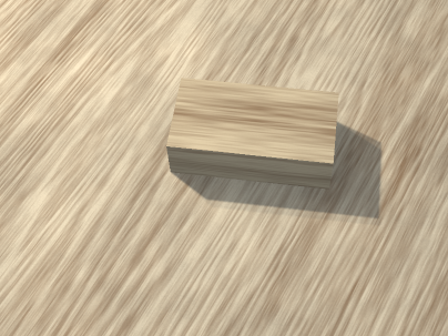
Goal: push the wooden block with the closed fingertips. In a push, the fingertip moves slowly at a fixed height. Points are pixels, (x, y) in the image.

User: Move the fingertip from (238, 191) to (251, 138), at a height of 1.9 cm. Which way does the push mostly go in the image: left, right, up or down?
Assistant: up

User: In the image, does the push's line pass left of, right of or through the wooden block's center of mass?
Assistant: Through it

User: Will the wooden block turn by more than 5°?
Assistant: No.
